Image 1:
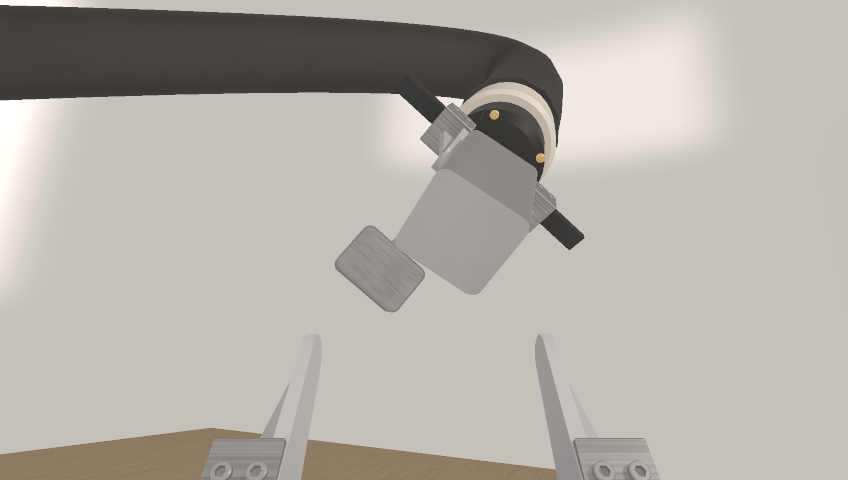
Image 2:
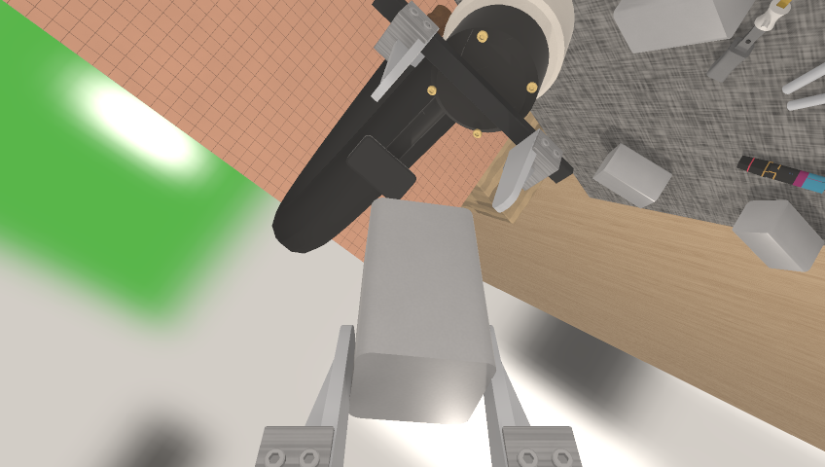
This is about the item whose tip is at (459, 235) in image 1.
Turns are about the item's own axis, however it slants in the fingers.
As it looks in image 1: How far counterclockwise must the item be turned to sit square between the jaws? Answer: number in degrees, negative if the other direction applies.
-9

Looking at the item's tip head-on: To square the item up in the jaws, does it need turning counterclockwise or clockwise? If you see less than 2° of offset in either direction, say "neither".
clockwise
